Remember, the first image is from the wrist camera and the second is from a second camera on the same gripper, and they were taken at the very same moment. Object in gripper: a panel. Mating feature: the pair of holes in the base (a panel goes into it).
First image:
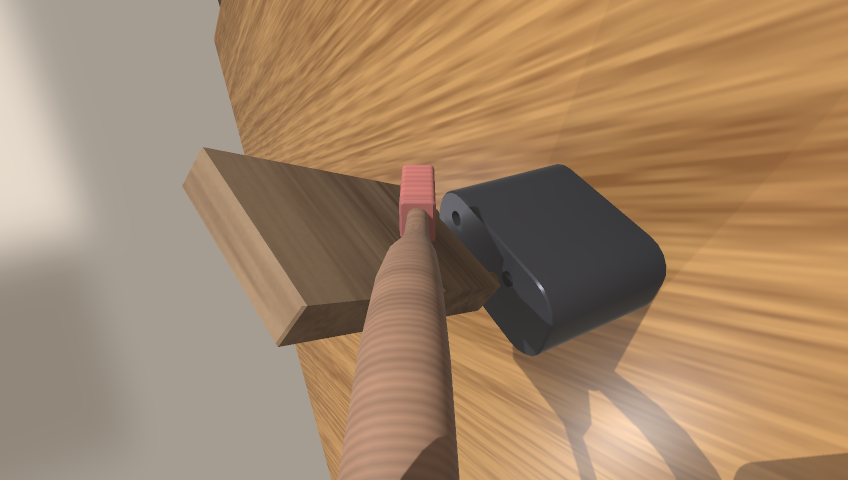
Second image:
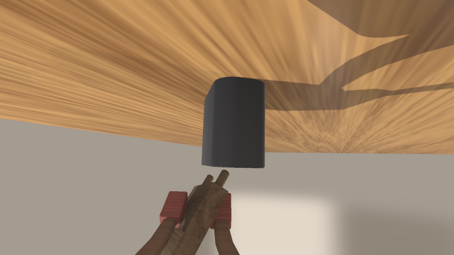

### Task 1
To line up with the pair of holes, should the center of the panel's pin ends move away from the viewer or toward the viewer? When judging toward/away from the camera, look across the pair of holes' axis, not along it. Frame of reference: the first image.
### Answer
toward
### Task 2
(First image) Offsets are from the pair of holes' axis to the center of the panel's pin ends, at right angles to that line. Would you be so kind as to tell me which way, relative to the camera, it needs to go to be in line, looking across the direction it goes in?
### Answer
Toward the camera
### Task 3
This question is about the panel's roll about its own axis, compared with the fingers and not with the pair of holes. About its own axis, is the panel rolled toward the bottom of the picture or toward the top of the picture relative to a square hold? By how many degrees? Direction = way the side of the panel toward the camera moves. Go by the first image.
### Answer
24° down
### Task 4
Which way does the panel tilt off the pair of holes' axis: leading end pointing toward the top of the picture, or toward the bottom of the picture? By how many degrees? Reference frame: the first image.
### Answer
9° down
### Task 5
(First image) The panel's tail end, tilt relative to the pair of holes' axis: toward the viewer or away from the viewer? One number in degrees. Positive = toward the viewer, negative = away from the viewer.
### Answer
32
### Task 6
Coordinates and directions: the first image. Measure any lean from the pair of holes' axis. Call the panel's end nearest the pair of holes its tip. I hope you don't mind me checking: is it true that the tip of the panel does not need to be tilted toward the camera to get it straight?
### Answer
No
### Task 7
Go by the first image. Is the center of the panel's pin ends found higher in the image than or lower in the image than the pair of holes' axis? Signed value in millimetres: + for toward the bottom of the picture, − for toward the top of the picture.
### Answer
-1.5
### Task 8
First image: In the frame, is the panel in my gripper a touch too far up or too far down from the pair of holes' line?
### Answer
up
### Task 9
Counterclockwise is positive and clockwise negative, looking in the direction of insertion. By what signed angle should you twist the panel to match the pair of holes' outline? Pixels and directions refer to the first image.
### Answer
+5°
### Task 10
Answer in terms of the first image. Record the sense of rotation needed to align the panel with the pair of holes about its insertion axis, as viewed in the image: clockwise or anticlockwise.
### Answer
anticlockwise
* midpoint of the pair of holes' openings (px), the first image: [480, 247]
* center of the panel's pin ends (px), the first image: [462, 246]
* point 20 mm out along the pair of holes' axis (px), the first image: [411, 268]
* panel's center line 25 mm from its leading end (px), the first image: [403, 244]
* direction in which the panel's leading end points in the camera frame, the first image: [0.57, 0.03, 0.82]
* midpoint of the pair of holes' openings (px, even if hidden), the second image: [218, 165]
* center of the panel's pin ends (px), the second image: [218, 173]
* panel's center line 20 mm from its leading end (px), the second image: [197, 208]
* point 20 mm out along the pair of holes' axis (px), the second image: [217, 205]
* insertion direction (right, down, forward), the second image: [0.03, -0.99, 0.15]
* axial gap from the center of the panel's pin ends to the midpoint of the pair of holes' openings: 4.2 mm
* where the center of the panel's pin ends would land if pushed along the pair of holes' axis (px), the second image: [218, 165]
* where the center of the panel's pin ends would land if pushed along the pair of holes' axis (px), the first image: [475, 242]
